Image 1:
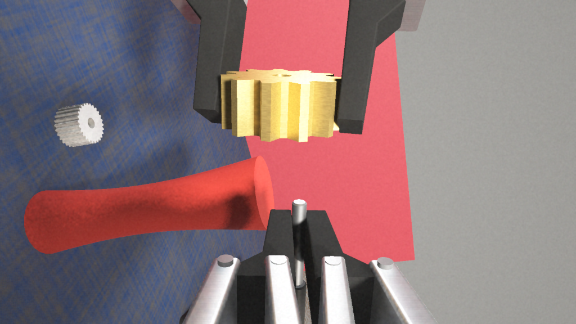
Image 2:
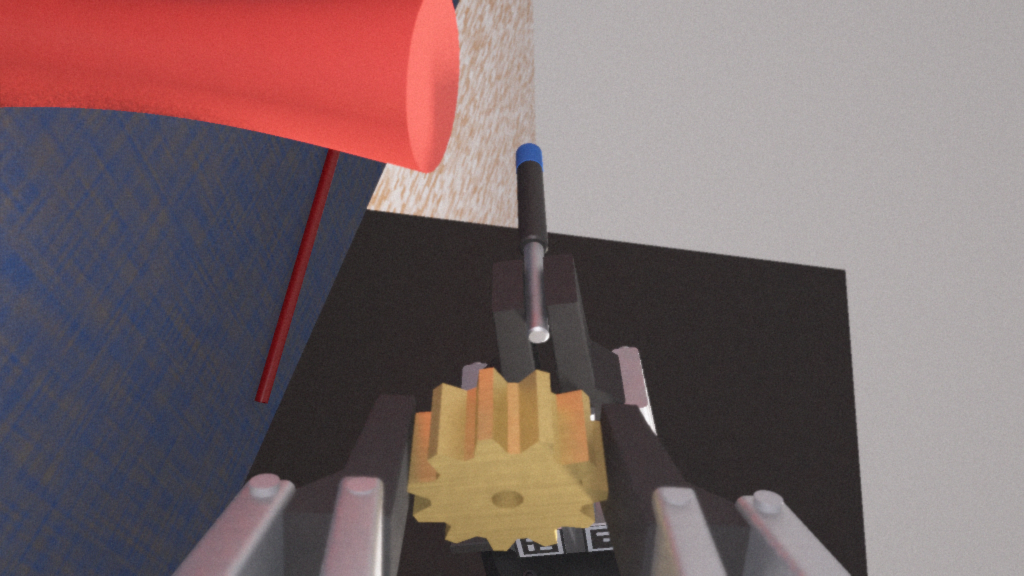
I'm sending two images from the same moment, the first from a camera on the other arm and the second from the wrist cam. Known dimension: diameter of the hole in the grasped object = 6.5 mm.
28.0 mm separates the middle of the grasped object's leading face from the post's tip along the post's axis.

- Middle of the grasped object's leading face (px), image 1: [280, 126]
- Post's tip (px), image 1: [299, 201]
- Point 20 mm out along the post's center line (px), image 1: [301, 149]
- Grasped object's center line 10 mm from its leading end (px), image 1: [281, 97]
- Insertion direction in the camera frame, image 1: [-0.03, 0.95, 0.32]
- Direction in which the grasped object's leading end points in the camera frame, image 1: [-0.03, 0.95, 0.32]
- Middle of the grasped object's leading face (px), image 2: [507, 429]
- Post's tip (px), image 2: [537, 336]
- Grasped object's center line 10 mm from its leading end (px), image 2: [507, 468]
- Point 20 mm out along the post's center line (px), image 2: [540, 399]
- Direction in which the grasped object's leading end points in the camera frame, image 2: [-0.01, -0.67, 0.74]
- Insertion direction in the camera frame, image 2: [-0.01, -0.67, 0.74]
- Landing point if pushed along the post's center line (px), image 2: [506, 338]
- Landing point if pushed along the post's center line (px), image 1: [278, 200]
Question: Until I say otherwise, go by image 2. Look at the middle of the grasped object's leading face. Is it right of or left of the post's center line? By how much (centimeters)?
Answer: 0.78 cm left
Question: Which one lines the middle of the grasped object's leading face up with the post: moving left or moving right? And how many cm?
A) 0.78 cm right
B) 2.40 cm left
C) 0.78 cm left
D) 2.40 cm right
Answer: A
